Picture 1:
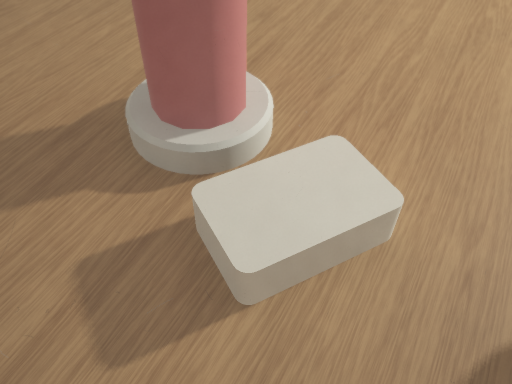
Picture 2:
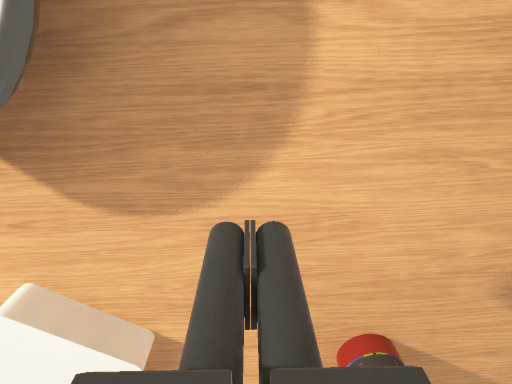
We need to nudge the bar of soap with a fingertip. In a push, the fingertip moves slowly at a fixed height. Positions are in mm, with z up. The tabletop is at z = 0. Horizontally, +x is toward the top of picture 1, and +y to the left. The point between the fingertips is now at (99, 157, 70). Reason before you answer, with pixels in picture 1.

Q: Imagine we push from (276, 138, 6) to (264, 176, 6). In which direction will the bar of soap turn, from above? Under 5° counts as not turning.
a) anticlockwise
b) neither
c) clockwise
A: Center of mass: (295, 212)
Path: (401, 194) to (333, 211)
Looking along the push, its line passes 1 mm right of the center of mass.
That leaves almost no lever to turn it.
Answer: b
